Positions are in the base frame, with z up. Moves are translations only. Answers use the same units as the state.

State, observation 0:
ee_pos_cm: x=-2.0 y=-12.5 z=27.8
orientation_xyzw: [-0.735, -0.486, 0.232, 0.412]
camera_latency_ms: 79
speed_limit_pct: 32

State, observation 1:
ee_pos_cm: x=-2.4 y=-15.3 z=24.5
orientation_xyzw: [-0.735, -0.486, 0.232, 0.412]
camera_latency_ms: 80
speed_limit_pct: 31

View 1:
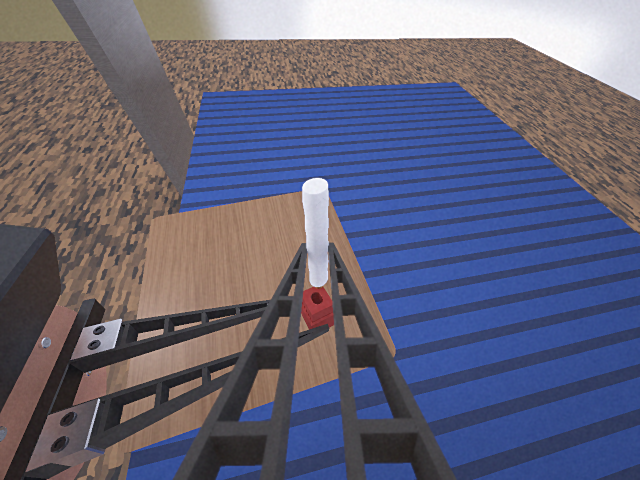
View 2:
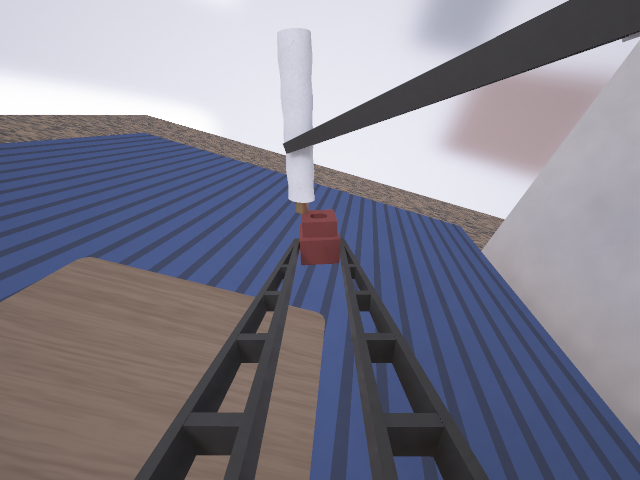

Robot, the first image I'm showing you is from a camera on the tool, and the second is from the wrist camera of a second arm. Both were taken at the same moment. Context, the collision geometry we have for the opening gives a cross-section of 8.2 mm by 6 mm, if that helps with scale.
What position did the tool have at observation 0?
x=-2.0 y=-12.5 z=27.8

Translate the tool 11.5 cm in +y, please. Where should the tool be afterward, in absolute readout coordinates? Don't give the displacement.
x=-2.4 y=-3.8 z=24.5
